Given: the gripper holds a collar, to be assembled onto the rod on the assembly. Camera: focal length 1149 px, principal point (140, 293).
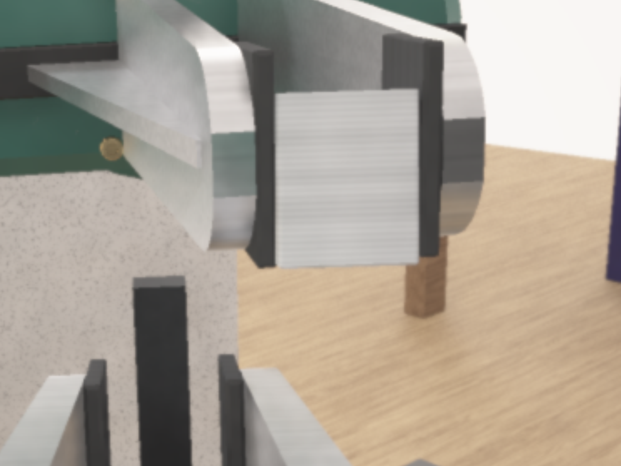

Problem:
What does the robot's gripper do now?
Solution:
Tilt the collar's tail end 5.8 degrees toward the viewer, pivoting on its leading end. Move the collar 20 mm to the left and 7 mm away from the viewer. Then slide it straight on.
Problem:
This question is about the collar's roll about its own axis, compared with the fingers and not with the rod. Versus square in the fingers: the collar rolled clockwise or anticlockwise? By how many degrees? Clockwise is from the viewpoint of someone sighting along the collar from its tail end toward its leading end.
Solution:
4.7 degrees clockwise
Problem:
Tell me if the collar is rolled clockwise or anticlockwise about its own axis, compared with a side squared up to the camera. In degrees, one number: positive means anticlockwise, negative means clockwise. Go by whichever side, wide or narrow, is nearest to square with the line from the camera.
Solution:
9.3
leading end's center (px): (338, 261)
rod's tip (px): (159, 281)
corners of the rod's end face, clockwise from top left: (132, 277), (184, 275), (186, 285), (132, 287)
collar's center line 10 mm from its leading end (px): (336, 166)
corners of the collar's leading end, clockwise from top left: (264, 258), (390, 254), (420, 264), (279, 269)
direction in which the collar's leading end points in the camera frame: [0.03, 0.99, 0.11]
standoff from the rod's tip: 3 mm
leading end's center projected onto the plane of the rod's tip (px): (338, 289)
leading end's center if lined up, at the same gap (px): (158, 254)
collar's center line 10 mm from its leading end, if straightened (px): (337, 167)
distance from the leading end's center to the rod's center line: 21 mm
